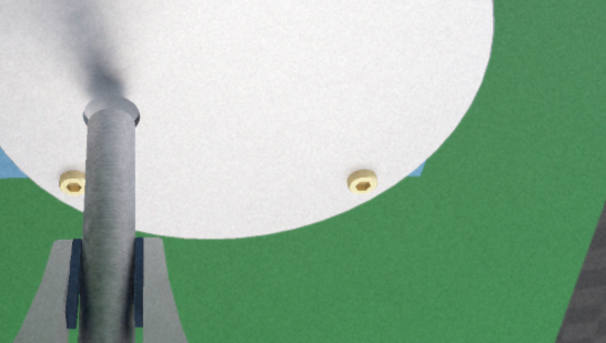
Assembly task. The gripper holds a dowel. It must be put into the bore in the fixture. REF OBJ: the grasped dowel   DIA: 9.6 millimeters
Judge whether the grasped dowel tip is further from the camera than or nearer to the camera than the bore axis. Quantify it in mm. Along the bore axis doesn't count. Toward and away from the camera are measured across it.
Nearer, 4 mm

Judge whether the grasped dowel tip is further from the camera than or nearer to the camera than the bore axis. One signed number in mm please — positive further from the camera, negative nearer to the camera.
-4
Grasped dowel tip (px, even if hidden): (111, 121)
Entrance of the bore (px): (111, 116)
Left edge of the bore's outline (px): (82, 115)
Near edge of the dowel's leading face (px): (111, 108)
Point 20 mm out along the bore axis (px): (110, 189)
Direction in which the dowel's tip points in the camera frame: [-0.02, -0.79, 0.61]
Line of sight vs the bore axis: 44.6°
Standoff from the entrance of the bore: 6 mm
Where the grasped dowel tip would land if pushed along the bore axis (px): (111, 102)
